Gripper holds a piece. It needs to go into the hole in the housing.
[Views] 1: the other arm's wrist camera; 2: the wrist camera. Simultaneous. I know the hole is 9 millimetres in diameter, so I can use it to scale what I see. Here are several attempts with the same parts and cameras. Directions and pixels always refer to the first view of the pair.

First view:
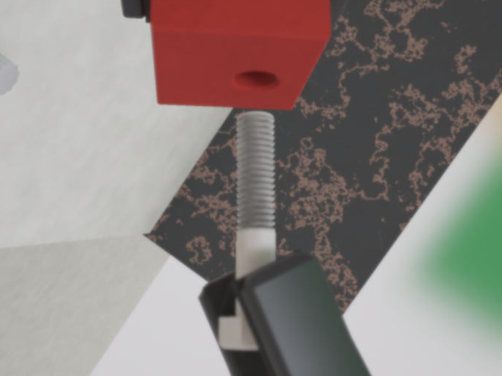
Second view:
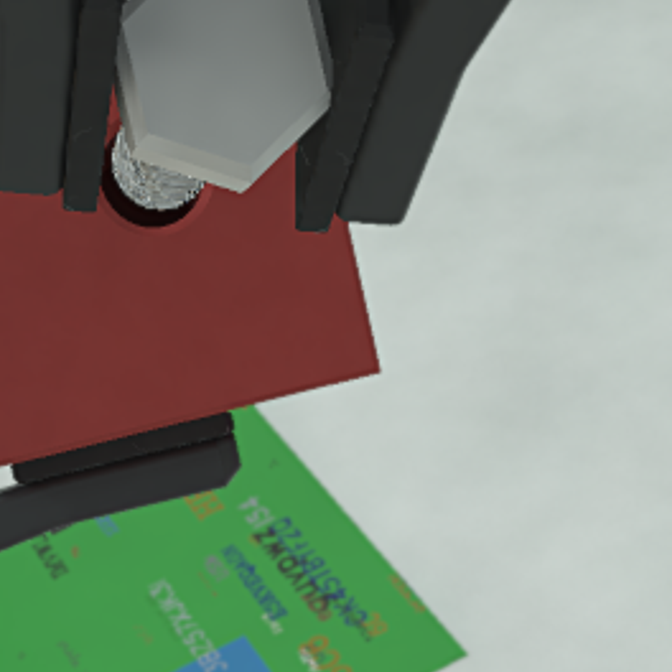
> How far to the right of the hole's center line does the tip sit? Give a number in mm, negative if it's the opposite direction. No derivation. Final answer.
0
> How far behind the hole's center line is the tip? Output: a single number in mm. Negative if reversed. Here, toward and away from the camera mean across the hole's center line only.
0
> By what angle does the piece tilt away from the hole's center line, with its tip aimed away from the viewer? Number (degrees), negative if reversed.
0

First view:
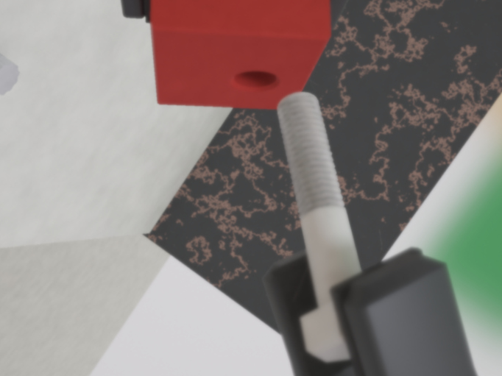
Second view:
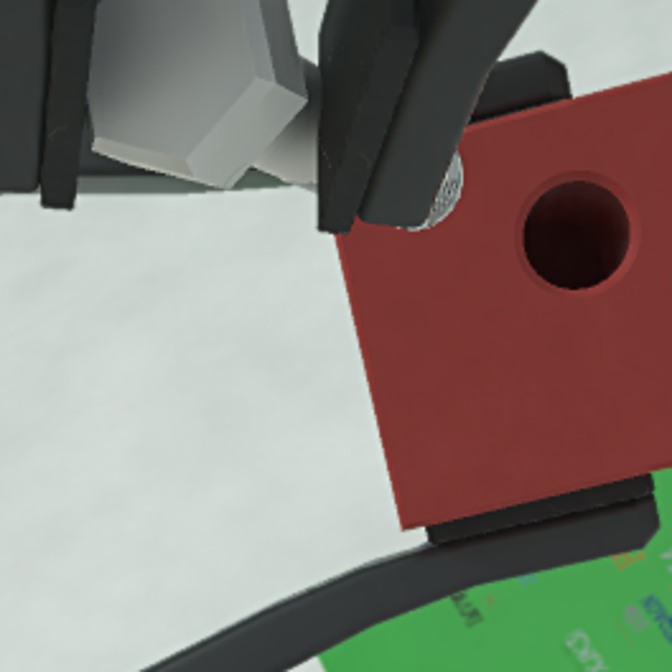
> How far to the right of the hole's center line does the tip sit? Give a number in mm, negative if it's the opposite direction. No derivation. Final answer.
8
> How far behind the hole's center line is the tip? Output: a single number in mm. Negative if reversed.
-11
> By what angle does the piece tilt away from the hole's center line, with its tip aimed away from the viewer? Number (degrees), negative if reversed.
16

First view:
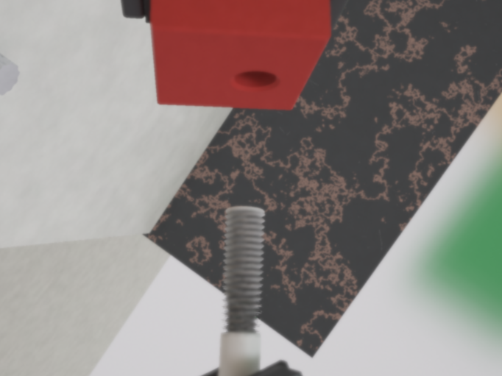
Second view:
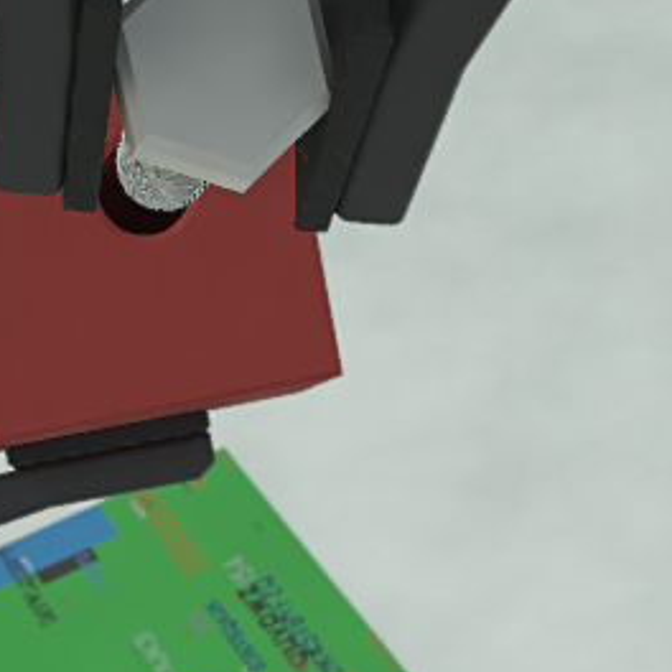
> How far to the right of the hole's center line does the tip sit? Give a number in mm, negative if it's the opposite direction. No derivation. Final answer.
-2
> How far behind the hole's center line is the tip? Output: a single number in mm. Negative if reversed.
-1
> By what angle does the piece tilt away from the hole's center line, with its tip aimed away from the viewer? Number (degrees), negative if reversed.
1

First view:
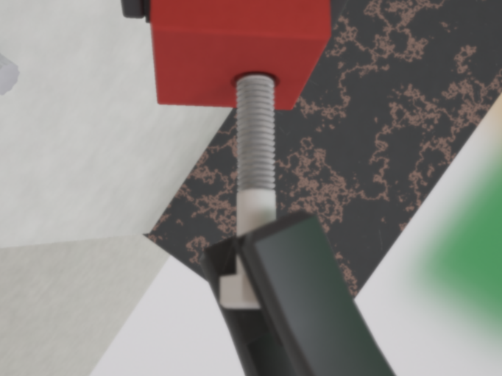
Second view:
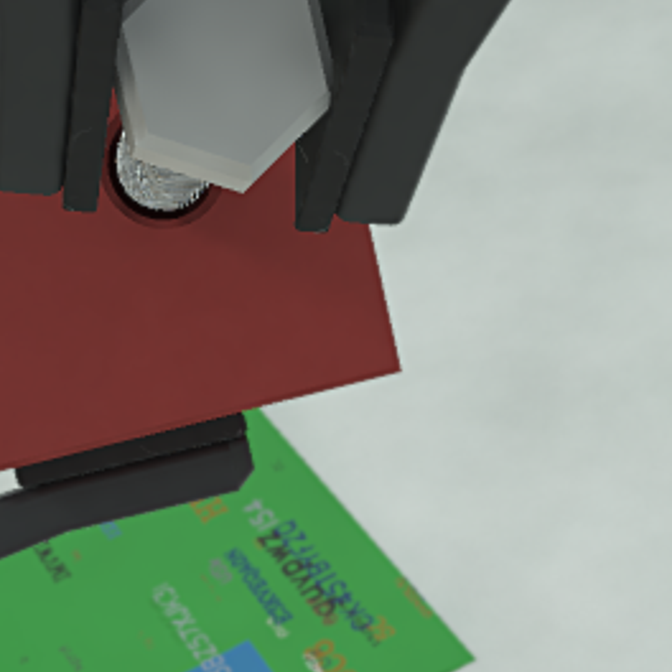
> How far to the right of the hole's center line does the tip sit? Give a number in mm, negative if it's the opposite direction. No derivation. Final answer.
0
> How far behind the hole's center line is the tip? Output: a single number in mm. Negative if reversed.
0
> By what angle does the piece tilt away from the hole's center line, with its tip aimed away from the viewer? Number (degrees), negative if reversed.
0
